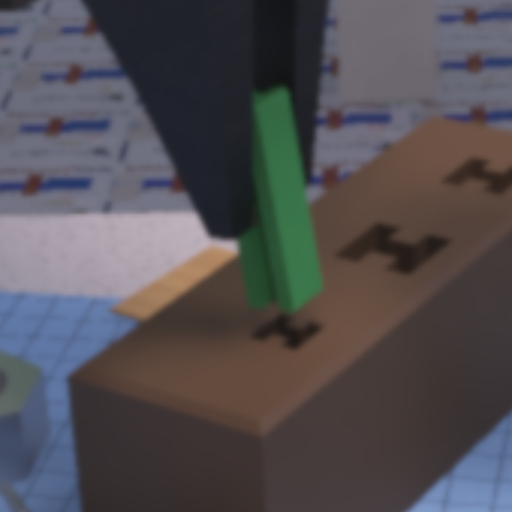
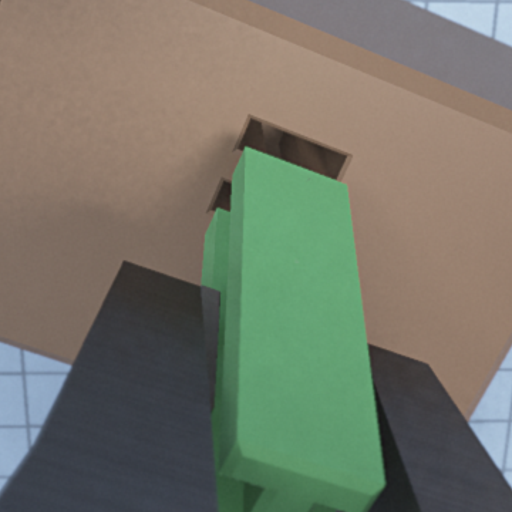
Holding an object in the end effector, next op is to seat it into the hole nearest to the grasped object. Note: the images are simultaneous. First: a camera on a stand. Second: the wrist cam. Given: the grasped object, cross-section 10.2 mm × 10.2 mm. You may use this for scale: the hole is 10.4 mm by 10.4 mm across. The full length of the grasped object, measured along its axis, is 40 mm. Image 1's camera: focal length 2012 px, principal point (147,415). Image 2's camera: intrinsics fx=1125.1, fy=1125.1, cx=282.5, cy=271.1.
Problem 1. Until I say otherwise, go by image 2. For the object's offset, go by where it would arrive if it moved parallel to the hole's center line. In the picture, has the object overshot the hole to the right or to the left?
It has overshot to the left.
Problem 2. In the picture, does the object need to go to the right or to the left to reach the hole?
It needs to go to the right.
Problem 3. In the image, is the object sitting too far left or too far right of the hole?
Left
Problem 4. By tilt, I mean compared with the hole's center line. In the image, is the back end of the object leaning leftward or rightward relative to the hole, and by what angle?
Leftward, 4°
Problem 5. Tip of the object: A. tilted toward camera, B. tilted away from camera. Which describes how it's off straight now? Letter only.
A
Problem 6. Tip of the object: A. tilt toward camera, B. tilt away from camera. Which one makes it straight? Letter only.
B
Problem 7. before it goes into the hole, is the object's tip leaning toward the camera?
yes
